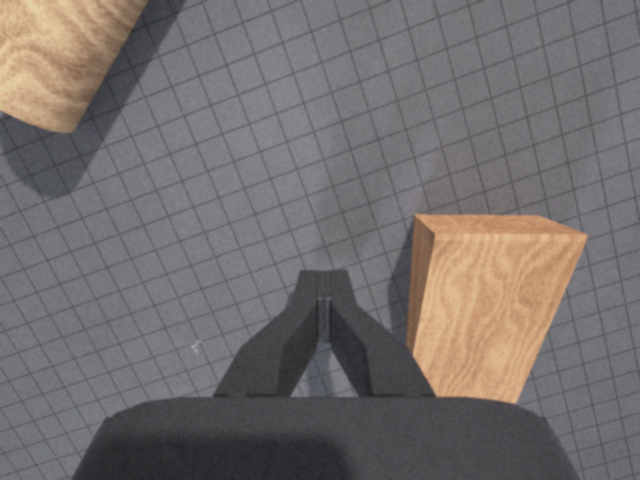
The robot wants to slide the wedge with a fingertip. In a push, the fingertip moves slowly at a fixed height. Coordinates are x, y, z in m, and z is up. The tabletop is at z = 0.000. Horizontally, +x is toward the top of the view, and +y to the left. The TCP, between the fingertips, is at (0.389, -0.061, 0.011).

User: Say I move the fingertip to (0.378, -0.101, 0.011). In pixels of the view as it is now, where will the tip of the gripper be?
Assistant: (441, 321)

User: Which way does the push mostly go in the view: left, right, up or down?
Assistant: right

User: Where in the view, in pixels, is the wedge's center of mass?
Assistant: (478, 296)

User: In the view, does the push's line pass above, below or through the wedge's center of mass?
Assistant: Below it

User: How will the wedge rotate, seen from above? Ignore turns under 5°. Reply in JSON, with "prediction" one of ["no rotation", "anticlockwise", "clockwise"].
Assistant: {"prediction": "anticlockwise"}

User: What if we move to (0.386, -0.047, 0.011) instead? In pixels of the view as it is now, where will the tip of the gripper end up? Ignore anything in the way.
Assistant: (283, 299)

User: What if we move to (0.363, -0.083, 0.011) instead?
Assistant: (387, 360)
